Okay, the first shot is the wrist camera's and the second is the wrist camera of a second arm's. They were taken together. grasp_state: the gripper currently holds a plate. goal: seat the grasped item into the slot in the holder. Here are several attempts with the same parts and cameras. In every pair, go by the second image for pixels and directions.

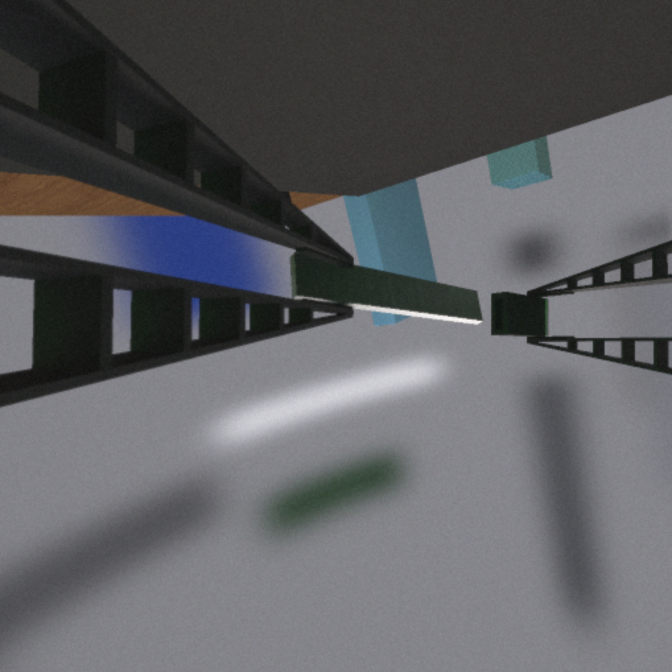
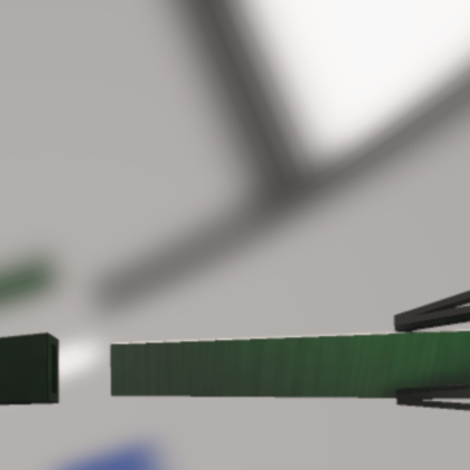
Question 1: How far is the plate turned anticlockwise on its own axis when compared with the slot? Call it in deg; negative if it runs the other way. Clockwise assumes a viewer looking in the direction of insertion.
17
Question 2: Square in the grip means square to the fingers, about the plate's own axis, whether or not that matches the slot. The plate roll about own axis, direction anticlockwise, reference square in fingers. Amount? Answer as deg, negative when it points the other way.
17
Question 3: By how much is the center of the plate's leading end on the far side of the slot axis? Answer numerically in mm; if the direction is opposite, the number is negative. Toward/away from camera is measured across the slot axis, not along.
-2.2
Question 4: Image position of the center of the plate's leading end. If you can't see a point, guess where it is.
[111, 369]
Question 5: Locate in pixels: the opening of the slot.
[54, 369]
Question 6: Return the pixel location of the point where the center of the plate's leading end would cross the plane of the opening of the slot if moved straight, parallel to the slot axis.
[51, 373]
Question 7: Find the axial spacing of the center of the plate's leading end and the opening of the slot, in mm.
20.0

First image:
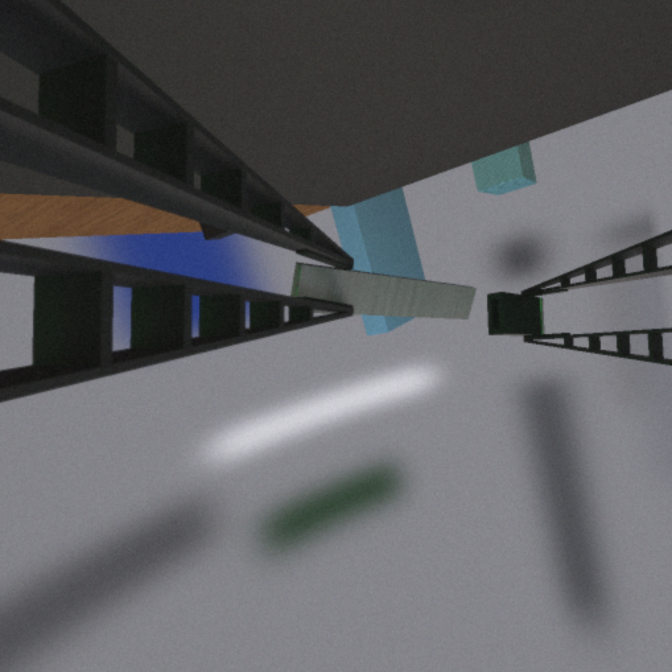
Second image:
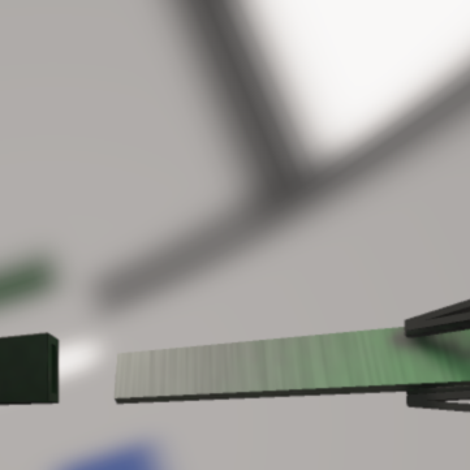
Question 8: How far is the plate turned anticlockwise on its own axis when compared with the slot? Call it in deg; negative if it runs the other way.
-23
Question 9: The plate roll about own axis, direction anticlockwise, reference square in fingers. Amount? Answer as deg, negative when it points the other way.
-20
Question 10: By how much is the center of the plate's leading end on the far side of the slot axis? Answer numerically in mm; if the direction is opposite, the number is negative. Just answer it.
-0.7
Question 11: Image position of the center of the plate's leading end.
[116, 378]
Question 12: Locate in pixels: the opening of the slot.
[54, 369]
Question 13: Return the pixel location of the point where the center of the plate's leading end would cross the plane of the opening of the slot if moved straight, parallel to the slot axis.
[53, 381]
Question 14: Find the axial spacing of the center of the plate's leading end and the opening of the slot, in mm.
21.2

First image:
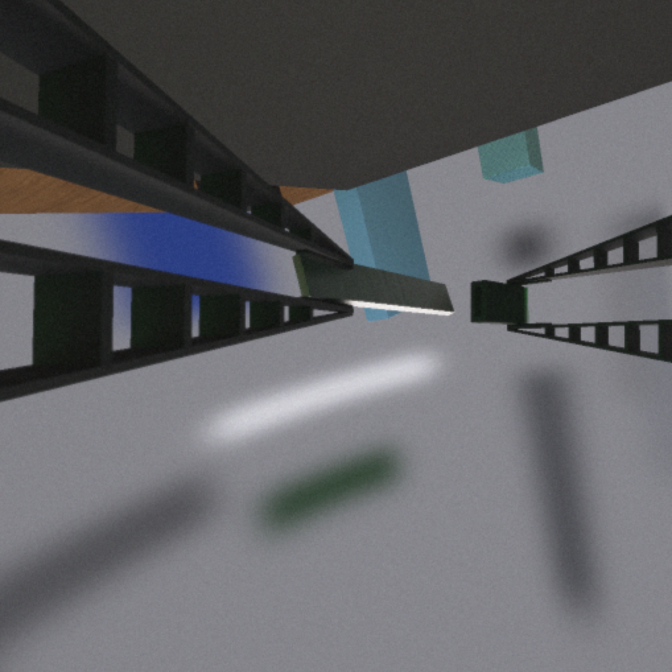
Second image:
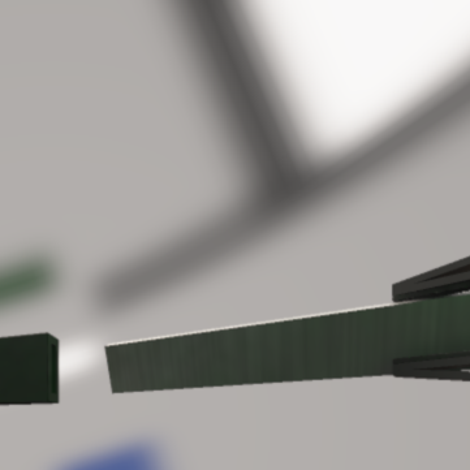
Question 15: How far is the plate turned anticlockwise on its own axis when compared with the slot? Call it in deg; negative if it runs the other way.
20
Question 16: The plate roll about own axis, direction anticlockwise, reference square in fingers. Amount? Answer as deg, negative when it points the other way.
20
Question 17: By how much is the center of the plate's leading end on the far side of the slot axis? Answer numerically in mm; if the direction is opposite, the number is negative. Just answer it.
6.2
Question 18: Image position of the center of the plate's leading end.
[110, 368]
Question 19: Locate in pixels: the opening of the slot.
[54, 369]
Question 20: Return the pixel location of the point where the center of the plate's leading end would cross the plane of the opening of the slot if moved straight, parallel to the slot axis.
[60, 371]
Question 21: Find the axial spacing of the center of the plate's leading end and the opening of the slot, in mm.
17.8

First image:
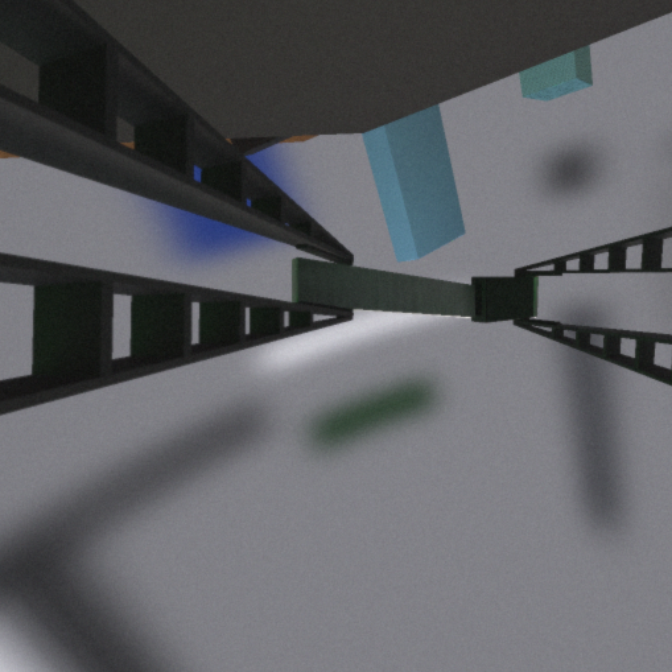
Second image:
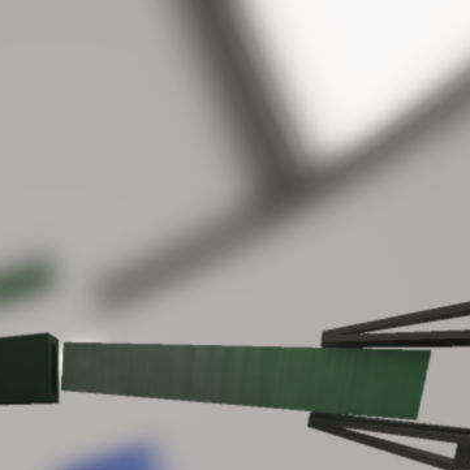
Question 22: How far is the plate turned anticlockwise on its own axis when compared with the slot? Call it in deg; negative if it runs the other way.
8
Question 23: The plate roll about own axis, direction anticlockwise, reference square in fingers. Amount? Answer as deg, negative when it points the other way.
1
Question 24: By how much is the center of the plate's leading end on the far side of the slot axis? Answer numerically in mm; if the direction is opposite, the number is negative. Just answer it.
1.7
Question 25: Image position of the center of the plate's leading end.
[64, 366]
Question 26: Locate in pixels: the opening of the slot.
[54, 369]
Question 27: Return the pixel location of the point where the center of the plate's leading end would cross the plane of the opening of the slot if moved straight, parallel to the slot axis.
[55, 367]
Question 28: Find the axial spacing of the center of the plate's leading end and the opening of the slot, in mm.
3.1

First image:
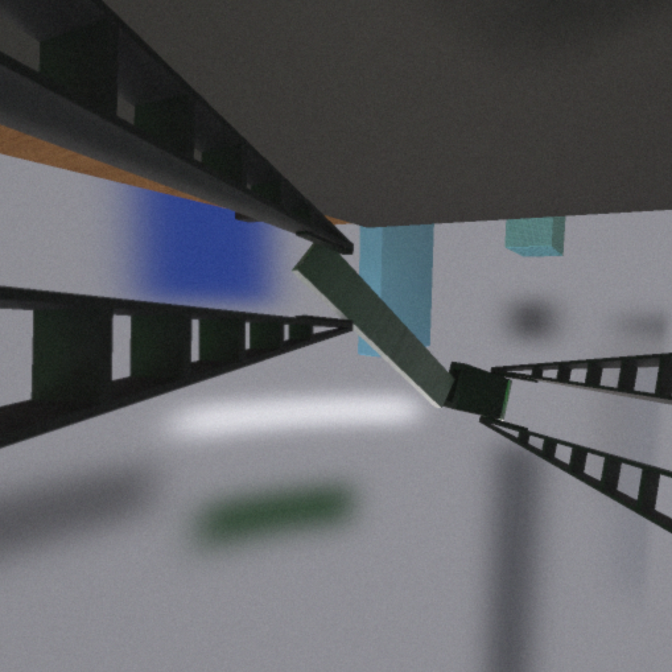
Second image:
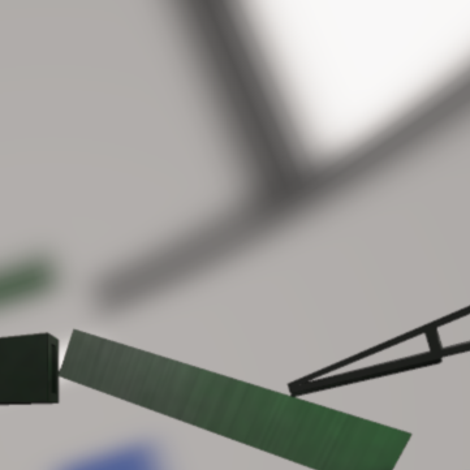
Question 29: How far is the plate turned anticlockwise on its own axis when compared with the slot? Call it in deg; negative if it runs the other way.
5
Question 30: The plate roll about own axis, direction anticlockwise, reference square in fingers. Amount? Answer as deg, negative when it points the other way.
-2
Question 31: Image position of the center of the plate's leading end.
[67, 353]
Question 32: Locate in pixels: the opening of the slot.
[54, 369]
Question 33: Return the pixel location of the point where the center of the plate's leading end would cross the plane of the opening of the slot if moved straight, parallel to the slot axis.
[53, 354]
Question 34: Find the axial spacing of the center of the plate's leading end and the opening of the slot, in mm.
5.0

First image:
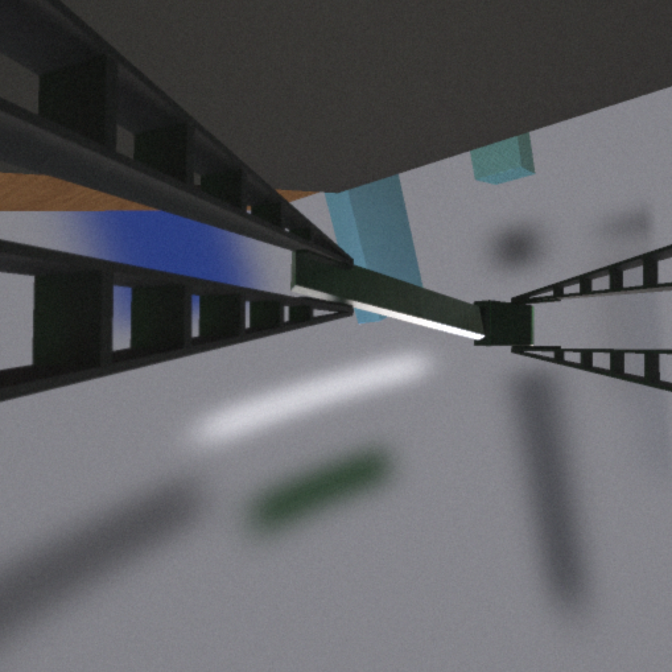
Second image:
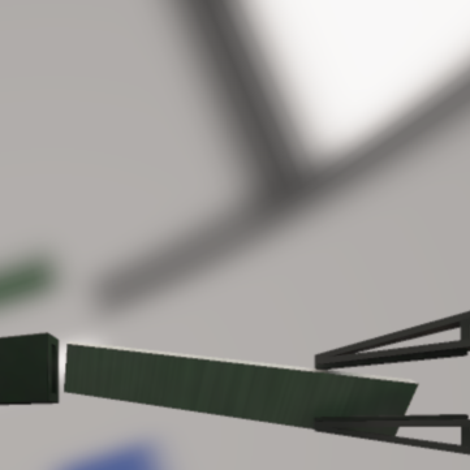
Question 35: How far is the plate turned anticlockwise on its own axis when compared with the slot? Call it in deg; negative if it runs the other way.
21
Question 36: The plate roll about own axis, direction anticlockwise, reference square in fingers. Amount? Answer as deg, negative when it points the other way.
22
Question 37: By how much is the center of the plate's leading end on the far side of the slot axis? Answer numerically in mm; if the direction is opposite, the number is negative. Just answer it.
-2.4
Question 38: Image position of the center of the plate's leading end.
[66, 367]
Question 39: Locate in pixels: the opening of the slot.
[54, 369]
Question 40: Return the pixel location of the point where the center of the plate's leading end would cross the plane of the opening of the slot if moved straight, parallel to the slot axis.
[51, 368]
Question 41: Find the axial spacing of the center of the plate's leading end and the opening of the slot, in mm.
5.4
